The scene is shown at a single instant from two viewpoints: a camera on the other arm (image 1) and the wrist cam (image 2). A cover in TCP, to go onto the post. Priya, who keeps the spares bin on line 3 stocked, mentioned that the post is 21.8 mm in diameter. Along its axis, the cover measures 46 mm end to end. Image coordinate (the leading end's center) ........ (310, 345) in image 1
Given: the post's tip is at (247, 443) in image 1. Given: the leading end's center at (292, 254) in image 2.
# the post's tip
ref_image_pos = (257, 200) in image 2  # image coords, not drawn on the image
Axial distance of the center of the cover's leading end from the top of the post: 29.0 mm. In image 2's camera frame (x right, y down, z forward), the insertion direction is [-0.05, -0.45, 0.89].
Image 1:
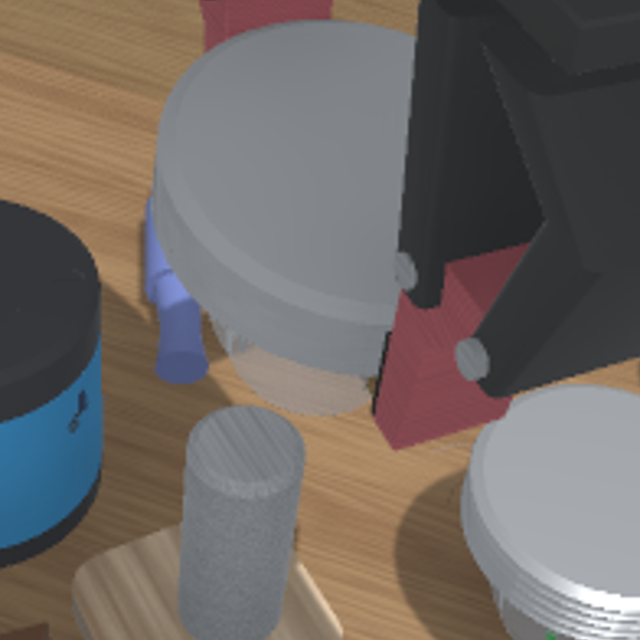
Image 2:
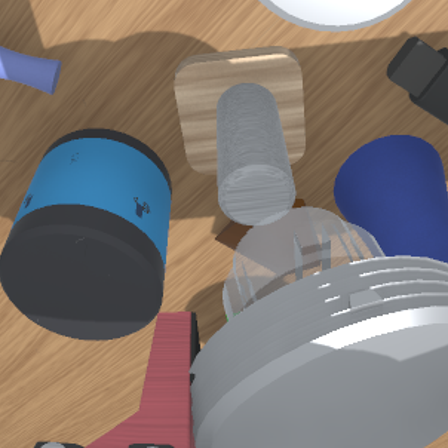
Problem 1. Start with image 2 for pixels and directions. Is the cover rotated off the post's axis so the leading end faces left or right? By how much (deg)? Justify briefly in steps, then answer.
Leading end at (292, 254)
30 mm back along its center line: (334, 356)
If it were straight, that would be at (311, 360)
The difference has a component of 24.4 px right
At about 5.29 px/mm, that's 24.4 / 5.29 = 4.6 mm
Its back end leans asin(4.6 / 30) = 9° that way, so its leading end points left
So: 9° left
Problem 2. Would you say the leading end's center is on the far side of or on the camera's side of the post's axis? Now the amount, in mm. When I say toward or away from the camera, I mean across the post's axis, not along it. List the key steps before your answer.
Image 2: leading end at (292, 254), post at (257, 200)
Image 1: leading end at (310, 345), post at (247, 443)
Let g be the gap along the axis, d the offset away from image 2's camera, and s the offset to the right in image 2
s ≈ 6.7 mm
In image 2 it looks 13.3 mm out along the axis: 0.62 g + 0.78 d - 0.03 s = 13.3
In image 1 it looks 17.0 mm out along the axis: 0.64 g - 0.43 d - 0.63 s = 17.0
Solving: g = 29.2 mm, d = -5.9 mm
So: 5.9 mm to the camera's side
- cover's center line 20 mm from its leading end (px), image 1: (332, 269)
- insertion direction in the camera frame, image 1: [-0.14, 0.70, 0.70]
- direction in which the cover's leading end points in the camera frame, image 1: [-0.21, 0.59, 0.78]
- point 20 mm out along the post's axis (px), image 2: (263, 250)
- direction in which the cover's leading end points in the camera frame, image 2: [-0.21, -0.43, 0.88]
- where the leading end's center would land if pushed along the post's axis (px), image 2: (279, 180)
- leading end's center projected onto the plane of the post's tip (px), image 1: (293, 457)
